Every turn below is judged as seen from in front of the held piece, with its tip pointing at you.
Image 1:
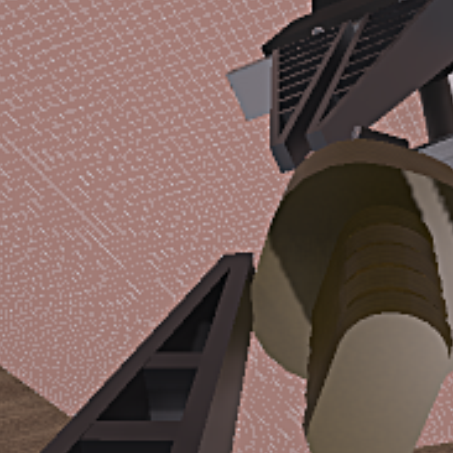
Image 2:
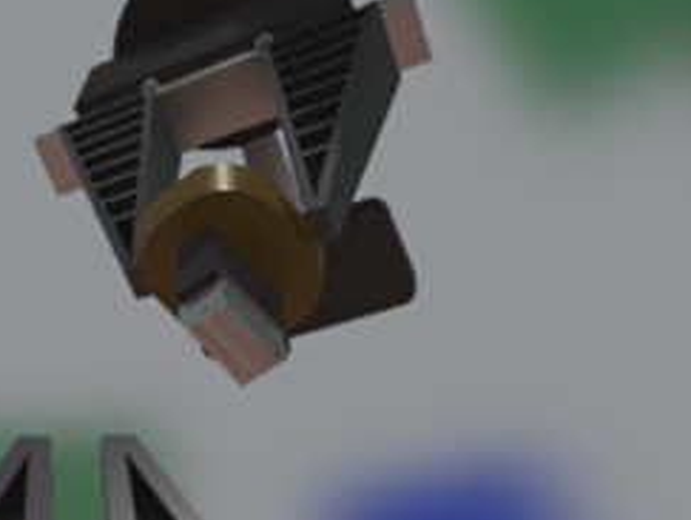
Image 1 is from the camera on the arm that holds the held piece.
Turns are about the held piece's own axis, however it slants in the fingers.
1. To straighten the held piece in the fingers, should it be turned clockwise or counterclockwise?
clockwise

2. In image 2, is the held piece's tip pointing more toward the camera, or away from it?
toward
